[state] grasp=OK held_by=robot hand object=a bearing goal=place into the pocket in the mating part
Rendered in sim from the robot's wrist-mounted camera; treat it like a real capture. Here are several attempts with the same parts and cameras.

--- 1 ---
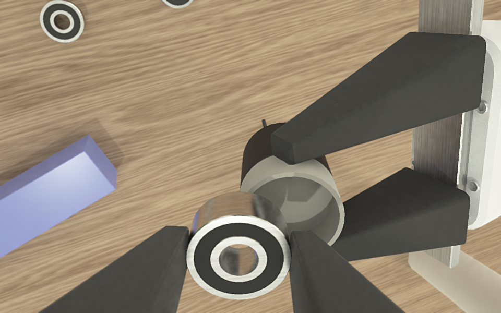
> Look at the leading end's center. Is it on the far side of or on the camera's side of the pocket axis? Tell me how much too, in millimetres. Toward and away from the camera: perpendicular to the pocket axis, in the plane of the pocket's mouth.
far side, 2.9 mm

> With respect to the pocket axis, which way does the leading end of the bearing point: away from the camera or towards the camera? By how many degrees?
0°
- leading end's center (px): [239, 233]
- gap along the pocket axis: 3.1 mm

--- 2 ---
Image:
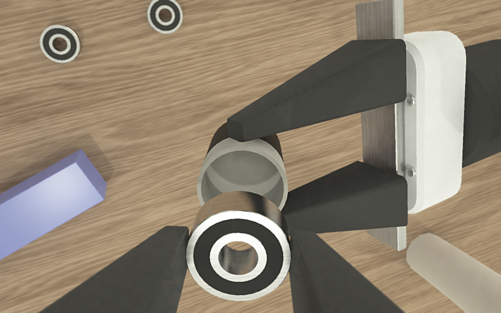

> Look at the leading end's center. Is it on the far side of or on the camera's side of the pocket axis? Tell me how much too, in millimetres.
far side, 4.5 mm

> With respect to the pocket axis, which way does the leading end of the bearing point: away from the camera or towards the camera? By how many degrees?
0°
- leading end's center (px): [240, 234]
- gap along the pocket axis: 25.5 mm

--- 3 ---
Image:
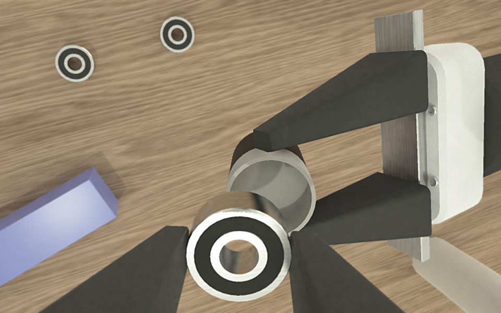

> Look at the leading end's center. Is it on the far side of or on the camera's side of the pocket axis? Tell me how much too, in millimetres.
far side, 2.2 mm

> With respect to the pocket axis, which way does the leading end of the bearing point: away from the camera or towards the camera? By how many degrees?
0°
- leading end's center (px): [239, 235]
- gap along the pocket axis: 24.8 mm

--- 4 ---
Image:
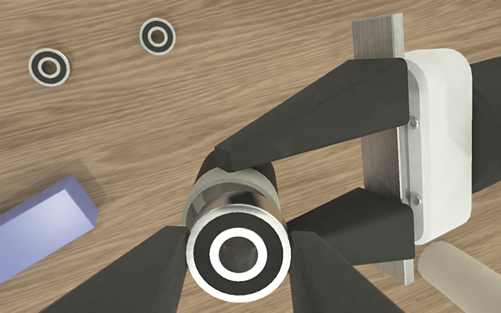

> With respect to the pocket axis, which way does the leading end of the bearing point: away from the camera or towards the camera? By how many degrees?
away, 5°
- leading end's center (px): [240, 236]
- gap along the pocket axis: 7.8 mm

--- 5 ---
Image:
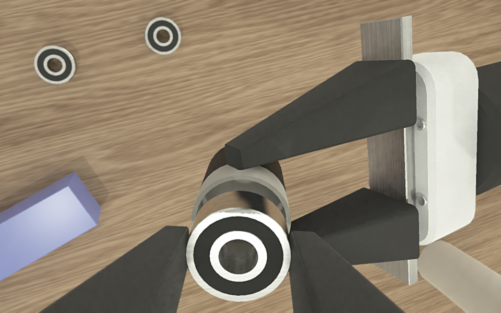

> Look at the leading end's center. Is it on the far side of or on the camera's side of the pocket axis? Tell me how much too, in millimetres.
0.0 mm

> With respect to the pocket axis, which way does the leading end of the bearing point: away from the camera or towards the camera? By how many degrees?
0°
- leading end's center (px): [240, 235]
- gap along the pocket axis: 9.8 mm

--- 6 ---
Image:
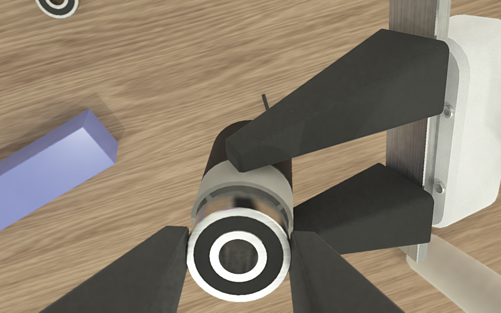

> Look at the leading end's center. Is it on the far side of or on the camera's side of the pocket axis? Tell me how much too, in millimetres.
0.0 mm

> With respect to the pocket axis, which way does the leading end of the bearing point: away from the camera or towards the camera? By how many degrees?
away, 14°
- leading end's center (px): [240, 235]
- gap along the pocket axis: 5.8 mm
